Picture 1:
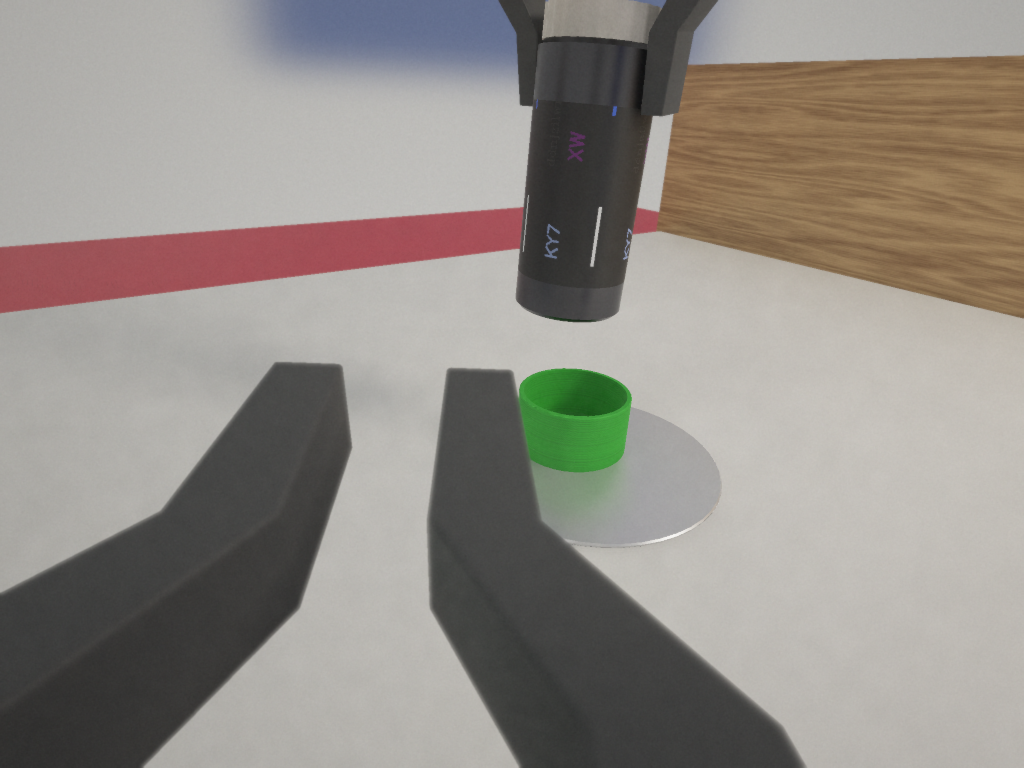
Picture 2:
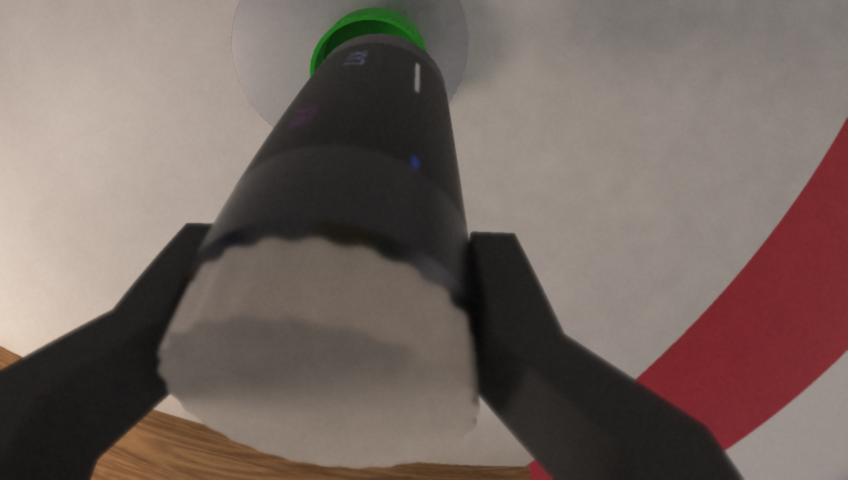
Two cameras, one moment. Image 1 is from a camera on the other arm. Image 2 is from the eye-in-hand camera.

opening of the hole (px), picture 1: [575, 391]
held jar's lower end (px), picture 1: [566, 306]
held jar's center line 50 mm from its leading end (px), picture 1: [581, 195]
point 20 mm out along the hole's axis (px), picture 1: [578, 354]
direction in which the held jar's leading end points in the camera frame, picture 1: [-0.08, 0.90, 0.43]
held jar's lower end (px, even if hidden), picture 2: [379, 97]
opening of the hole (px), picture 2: [369, 73]
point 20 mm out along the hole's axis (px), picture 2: [365, 86]
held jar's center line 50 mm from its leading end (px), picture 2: [362, 164]
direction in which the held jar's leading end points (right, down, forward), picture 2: [-0.01, -0.65, 0.76]
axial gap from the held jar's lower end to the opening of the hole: 0.0437 m
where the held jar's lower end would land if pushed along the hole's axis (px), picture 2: [384, 67]
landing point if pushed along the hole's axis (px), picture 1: [559, 389]
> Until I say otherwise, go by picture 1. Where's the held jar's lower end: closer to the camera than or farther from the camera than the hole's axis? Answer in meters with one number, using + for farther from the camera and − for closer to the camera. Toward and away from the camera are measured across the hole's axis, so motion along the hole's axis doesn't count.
+0.0007
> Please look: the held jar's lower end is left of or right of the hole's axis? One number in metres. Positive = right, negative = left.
-0.0079
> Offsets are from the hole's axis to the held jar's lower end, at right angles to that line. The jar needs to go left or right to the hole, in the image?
Right
